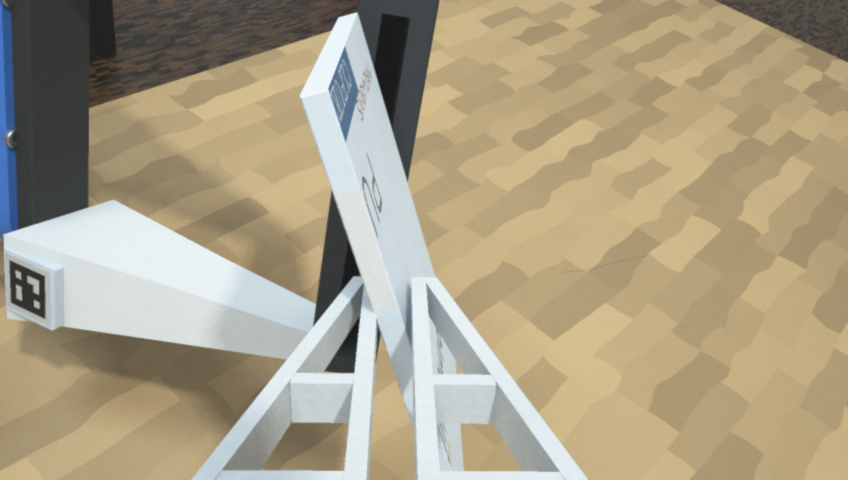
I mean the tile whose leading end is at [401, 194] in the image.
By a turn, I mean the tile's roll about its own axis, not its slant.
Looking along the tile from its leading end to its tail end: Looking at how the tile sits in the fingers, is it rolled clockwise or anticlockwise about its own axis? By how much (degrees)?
16 degrees clockwise
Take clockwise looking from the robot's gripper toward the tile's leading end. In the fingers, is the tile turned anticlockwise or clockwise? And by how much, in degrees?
16 degrees anticlockwise
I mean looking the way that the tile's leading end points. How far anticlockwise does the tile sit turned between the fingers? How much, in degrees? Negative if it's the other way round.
16
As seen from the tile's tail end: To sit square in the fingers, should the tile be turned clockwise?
yes
